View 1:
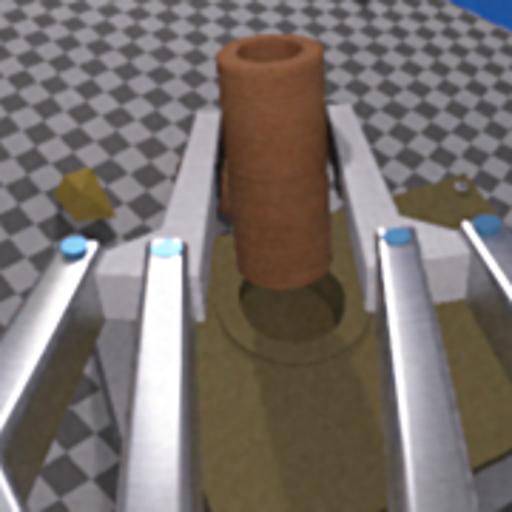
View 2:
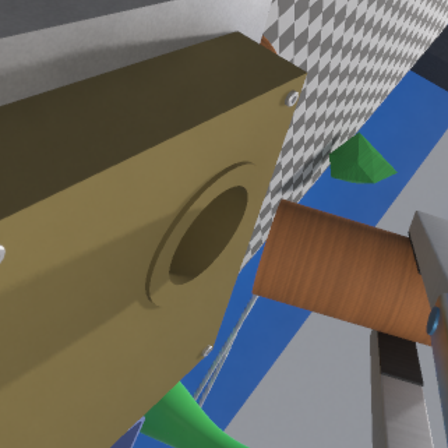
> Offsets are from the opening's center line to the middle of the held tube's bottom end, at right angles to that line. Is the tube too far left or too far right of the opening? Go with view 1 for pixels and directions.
left
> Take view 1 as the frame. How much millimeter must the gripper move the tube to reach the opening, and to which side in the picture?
5.3 mm to the right
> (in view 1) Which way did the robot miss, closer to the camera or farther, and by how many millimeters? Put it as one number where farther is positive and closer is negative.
+3.5 mm
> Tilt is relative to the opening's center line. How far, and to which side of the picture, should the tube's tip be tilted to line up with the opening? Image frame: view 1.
15.4° to the left
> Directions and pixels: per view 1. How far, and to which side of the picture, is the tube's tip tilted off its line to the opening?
15.4° to the right
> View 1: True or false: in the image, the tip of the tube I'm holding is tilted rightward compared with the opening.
True
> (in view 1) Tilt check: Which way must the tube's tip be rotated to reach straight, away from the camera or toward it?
The tip must be rotated 15.1° away from the camera.
